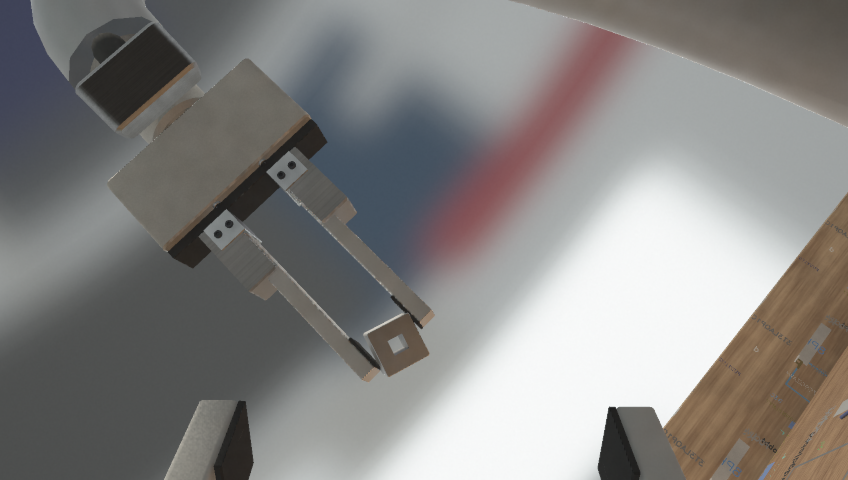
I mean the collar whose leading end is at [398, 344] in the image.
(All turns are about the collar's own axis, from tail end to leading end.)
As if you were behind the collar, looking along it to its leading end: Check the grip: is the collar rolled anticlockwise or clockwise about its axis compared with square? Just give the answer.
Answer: Anticlockwise
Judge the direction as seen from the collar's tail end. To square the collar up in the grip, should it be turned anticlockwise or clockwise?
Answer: Clockwise
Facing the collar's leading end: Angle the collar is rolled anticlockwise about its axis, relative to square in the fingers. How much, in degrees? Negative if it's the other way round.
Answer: -18
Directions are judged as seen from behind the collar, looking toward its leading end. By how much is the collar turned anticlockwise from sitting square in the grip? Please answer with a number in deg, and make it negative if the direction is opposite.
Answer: 18
